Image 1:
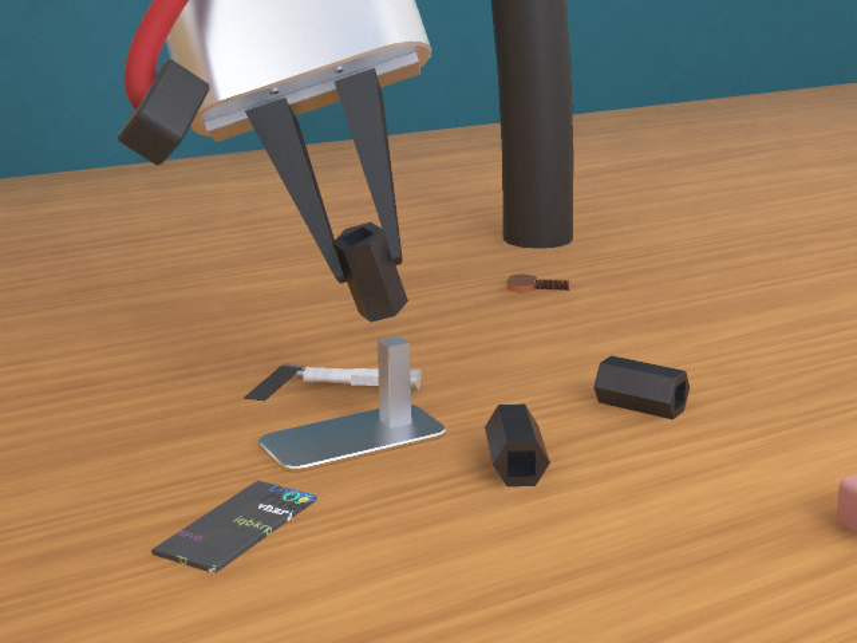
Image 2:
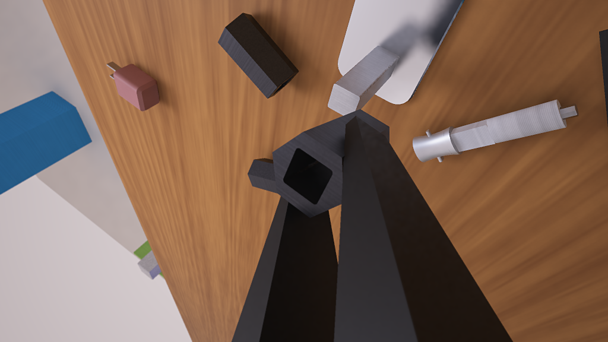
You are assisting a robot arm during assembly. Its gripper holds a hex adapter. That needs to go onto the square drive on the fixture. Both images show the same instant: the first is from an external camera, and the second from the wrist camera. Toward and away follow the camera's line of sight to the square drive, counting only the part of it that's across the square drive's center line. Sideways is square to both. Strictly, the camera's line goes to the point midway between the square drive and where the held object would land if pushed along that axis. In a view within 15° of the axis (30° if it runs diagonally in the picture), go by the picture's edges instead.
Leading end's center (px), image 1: [383, 307]
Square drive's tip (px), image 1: [393, 341]
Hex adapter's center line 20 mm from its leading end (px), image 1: [371, 275]
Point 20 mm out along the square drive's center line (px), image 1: [392, 303]
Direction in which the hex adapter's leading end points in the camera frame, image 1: [0.28, 0.81, 0.52]
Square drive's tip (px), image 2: [343, 102]
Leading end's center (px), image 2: [361, 142]
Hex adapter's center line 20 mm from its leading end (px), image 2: [340, 155]
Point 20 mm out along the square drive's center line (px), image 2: [319, 125]
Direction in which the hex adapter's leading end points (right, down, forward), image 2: [0.50, -0.31, 0.81]
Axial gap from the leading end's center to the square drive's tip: 13 mm
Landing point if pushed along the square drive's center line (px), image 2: [374, 126]
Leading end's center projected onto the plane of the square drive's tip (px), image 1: [384, 330]
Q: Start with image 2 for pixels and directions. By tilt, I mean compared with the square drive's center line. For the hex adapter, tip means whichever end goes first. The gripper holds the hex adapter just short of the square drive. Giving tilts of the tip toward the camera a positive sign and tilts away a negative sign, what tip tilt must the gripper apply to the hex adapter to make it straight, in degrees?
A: +18°
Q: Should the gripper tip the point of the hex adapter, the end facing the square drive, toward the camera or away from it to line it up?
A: Toward the camera
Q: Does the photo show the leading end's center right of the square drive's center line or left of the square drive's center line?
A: Right
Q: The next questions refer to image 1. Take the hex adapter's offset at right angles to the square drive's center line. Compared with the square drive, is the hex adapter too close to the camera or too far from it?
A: Too far
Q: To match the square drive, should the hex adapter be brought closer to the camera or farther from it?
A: Closer
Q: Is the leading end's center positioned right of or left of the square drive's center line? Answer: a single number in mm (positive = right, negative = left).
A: -4
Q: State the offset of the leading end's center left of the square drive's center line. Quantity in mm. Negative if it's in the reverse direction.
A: 4
